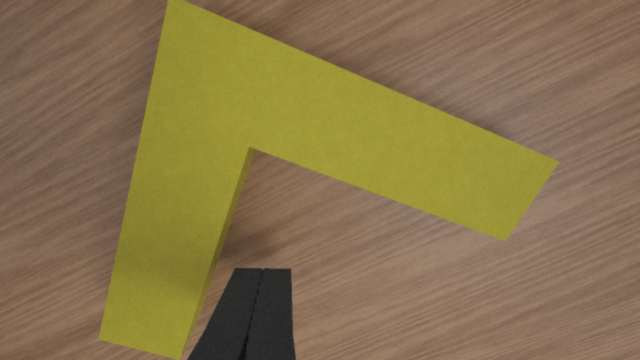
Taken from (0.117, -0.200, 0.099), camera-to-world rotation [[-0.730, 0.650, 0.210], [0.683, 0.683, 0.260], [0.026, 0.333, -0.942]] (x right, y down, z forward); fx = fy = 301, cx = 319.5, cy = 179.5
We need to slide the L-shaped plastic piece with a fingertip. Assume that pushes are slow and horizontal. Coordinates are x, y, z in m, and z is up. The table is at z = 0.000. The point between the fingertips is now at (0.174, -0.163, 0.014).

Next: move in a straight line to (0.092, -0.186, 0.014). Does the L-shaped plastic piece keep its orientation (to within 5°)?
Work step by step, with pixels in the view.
The push goes from (263, 283) to (419, 47).
In the view, it goes mostly up.
The center of mass is at (275, 179). Projected to the push's height, it's at (274, 184).
The push's line passes right of the center of mass.
Pushing up, right of the center of mass, turns it counterclockwise.
Answer: No

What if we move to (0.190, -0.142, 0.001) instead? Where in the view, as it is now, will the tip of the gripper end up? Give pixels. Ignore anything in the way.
(281, 314)

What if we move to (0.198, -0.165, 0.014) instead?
(214, 319)

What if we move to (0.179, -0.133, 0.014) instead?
(314, 339)

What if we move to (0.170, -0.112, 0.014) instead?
(371, 356)
